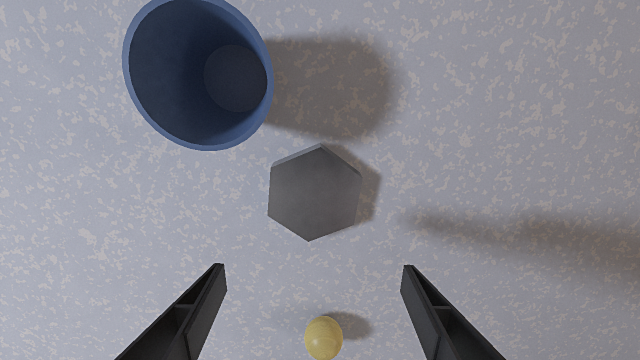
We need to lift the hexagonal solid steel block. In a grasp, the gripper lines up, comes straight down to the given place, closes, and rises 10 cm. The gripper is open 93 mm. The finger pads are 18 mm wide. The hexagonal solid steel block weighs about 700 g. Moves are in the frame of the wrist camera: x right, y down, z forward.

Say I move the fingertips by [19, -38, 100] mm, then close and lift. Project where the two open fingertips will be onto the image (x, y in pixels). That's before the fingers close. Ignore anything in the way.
[285, 194] and [388, 195]

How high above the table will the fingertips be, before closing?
8 mm

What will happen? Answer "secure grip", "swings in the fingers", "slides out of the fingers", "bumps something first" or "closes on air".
bumps something first

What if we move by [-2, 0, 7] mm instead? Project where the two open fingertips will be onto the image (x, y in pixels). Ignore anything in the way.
[226, 272] and [393, 273]

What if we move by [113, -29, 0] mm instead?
[439, 221] and [612, 223]

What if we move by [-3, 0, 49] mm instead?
[246, 252] and [377, 253]

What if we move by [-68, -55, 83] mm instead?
[179, 175] and [291, 176]

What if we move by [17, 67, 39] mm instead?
[271, 355] and [408, 355]

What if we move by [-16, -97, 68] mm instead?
[235, 120] and [354, 122]

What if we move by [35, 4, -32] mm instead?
[283, 316] and [508, 317]

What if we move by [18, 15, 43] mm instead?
[274, 275] and [408, 276]
